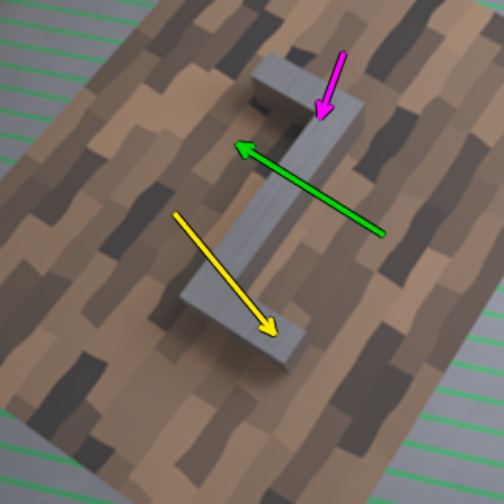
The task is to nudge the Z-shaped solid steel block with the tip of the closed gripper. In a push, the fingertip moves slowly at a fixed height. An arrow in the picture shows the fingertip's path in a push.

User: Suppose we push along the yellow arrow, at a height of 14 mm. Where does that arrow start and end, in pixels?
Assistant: From (175, 214) to (273, 333)

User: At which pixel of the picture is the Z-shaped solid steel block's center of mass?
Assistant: (279, 206)

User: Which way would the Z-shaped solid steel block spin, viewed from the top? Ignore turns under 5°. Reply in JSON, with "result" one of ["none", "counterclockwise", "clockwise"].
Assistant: {"result": "counterclockwise"}
